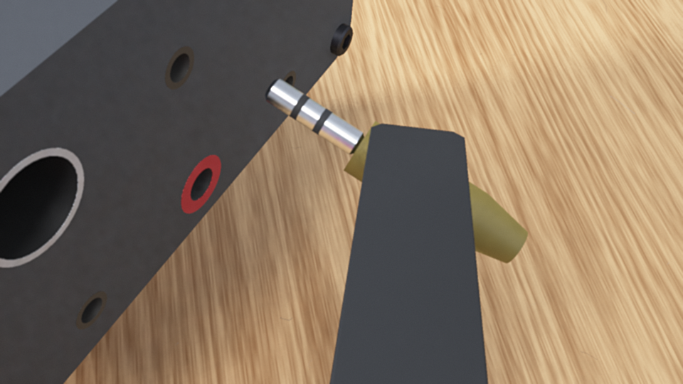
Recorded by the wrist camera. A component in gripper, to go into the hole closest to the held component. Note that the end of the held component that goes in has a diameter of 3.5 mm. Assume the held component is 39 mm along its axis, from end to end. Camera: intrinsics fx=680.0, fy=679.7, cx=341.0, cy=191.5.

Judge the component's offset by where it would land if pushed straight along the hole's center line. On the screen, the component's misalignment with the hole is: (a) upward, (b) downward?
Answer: (a) upward
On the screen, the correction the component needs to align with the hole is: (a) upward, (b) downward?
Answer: (b) downward
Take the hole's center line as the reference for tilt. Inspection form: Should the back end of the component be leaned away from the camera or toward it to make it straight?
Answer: The back end should be leaned 13° toward the camera.
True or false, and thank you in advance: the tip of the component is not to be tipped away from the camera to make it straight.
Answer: False
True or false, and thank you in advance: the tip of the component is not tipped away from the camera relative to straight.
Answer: True
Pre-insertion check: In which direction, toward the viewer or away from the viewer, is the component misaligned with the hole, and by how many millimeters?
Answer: Away from the viewer, 3.2 mm
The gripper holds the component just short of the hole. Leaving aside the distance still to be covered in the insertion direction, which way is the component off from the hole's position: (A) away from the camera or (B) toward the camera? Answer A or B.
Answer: A
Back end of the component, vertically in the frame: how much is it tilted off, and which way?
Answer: 8°, down
